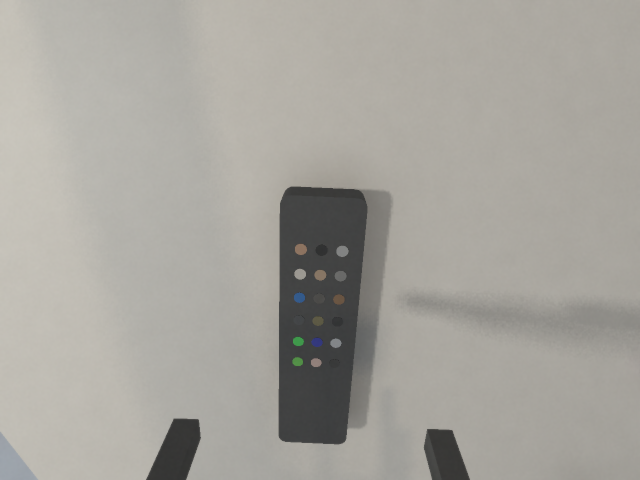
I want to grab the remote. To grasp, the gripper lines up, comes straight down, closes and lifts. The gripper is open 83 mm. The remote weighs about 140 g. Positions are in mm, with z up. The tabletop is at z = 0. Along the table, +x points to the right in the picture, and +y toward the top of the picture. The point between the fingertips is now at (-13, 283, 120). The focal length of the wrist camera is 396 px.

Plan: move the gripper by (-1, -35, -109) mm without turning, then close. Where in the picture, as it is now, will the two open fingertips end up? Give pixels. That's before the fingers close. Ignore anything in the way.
(254, 331) and (380, 337)

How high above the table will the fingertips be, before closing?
11 mm

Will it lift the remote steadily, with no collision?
Yes

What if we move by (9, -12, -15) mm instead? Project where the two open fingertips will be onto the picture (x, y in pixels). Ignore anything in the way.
(237, 418) and (435, 426)
